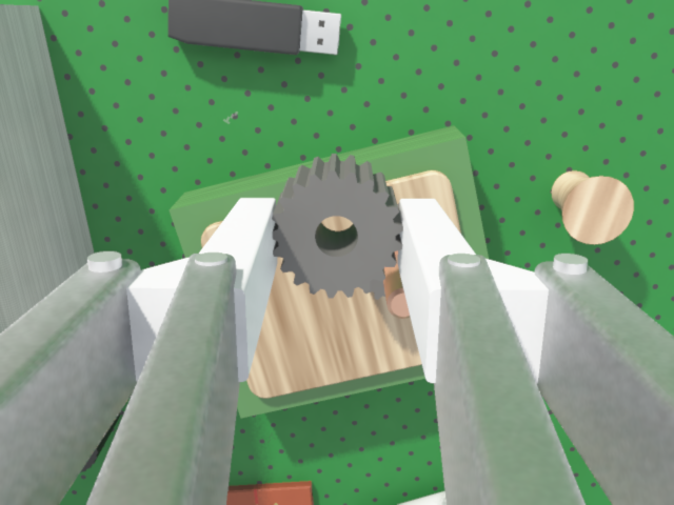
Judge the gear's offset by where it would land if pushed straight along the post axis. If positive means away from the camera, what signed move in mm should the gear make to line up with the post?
+27.2 mm
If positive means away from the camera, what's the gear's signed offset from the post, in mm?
-27.2 mm
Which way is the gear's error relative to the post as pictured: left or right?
Left
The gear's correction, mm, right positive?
12.5 mm
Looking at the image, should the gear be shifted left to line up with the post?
No
